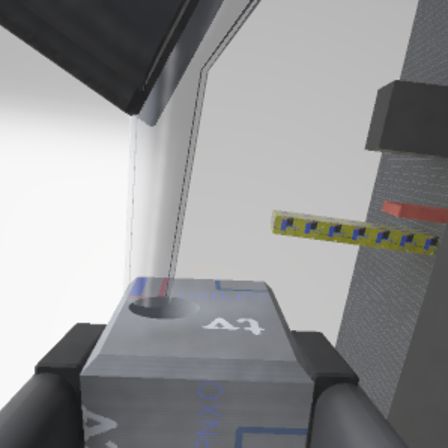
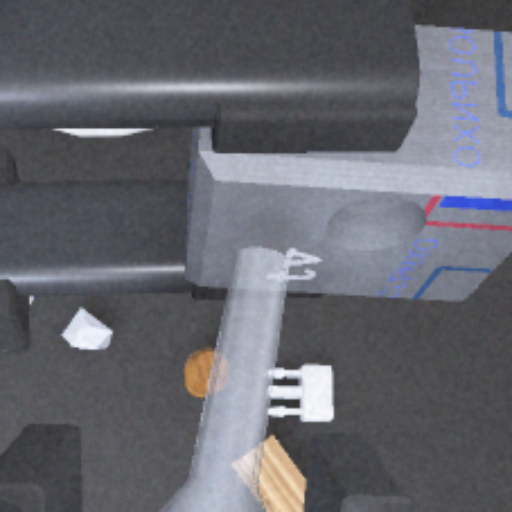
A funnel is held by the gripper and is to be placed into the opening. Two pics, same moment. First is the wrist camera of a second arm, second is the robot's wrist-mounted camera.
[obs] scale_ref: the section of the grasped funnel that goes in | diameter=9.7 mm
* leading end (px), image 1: (147,296)
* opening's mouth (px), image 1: (164,307)
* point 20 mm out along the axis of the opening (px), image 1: (164,202)
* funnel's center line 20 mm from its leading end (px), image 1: (160,166)
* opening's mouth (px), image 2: (375,225)
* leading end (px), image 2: (262,259)
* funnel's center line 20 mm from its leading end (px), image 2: (238,397)
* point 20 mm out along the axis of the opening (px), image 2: (377,355)
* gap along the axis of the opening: 7.2 mm
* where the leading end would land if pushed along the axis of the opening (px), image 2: (263,212)
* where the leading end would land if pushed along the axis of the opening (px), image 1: (147,337)
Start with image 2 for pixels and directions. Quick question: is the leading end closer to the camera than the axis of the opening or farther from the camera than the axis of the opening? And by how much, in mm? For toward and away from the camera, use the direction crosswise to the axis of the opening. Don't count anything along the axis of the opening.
5.3 mm closer
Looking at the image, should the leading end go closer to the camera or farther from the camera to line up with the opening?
farther
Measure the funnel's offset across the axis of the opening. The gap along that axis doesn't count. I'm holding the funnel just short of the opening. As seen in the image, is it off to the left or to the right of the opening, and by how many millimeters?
To the left, 16.0 mm
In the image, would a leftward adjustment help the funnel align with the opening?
No
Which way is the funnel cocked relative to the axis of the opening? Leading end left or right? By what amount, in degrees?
9 degrees right
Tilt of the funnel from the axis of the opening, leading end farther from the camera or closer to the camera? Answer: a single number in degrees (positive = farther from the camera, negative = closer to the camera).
-5
